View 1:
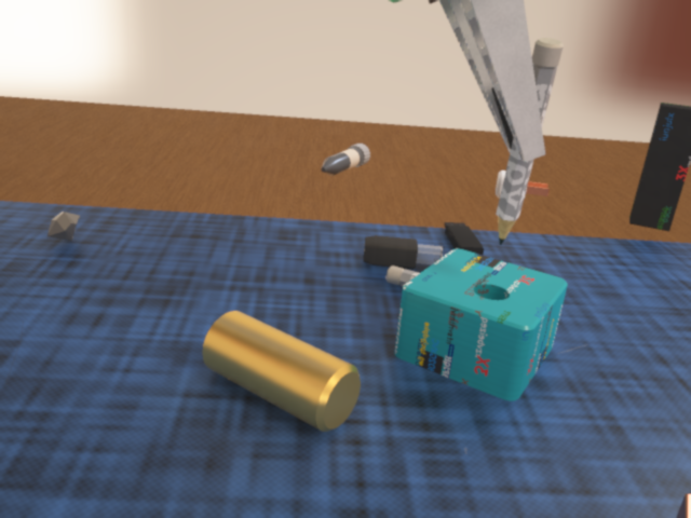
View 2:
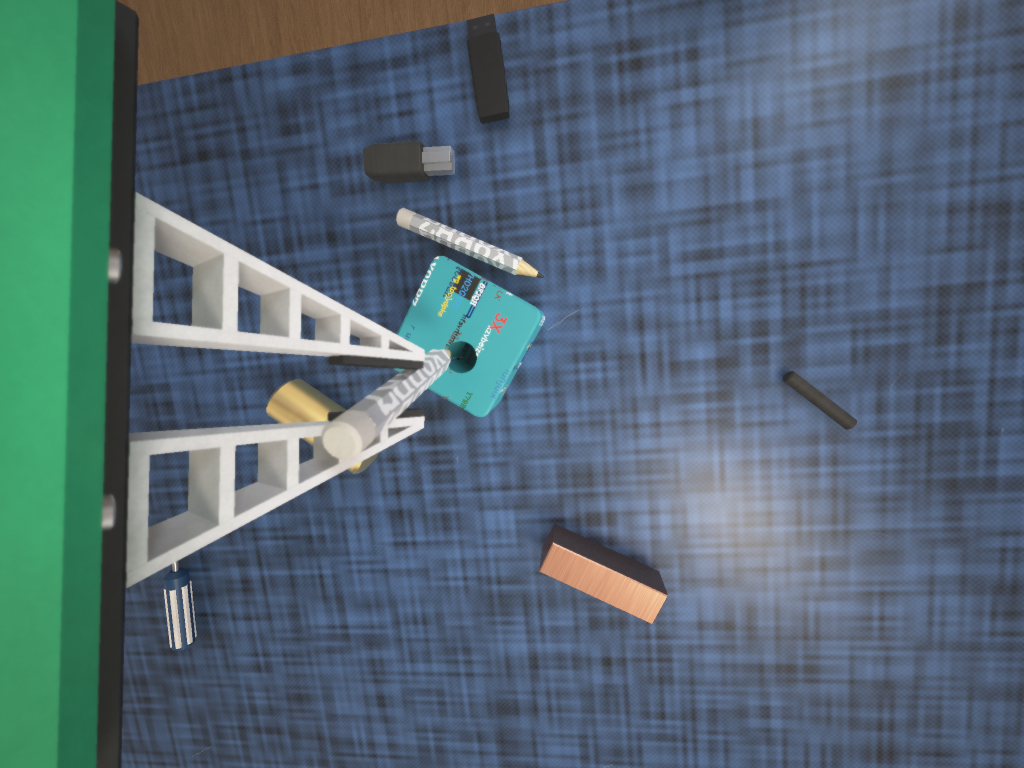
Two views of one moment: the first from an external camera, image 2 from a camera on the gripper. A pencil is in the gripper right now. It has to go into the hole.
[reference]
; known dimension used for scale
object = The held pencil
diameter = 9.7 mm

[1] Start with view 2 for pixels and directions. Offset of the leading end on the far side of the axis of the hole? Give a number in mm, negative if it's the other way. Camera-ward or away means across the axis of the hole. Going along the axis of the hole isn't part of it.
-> -1.8
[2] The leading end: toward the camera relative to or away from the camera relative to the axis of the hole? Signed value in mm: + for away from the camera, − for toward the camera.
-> -1.8
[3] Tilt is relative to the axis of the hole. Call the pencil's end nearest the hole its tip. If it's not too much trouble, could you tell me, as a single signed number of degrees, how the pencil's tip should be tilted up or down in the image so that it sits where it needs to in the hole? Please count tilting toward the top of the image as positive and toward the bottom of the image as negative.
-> -11°
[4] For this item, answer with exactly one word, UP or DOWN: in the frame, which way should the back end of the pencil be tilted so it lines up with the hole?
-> UP
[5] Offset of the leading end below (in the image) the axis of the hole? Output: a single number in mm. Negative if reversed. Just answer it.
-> -3.8
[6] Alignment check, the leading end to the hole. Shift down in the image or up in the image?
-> Down
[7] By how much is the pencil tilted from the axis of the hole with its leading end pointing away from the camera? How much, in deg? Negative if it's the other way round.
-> -2
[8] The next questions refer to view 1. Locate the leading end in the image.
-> [500, 244]
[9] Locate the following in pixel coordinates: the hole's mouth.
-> [491, 291]
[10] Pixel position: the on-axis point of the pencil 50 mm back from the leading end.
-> [527, 135]
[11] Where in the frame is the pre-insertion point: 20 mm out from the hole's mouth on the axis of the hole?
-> [499, 249]
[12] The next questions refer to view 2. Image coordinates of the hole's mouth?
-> [461, 357]
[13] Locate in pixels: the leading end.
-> [449, 351]
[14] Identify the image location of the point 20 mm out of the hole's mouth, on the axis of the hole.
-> [448, 360]
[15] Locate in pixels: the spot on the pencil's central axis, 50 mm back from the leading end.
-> [402, 390]
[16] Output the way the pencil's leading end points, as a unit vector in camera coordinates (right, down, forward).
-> [0.11, -0.31, 0.94]
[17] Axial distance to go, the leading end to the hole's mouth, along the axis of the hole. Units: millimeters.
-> 20.9 mm
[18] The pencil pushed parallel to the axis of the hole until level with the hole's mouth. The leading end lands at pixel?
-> [462, 348]
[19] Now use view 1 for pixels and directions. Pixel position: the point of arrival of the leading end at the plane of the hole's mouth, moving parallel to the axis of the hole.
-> [492, 288]
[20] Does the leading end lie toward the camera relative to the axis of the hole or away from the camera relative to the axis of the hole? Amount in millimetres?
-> Away, 4.2 mm
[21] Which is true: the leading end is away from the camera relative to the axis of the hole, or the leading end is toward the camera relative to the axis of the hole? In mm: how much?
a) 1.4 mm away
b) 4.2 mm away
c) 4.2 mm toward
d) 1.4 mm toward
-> b
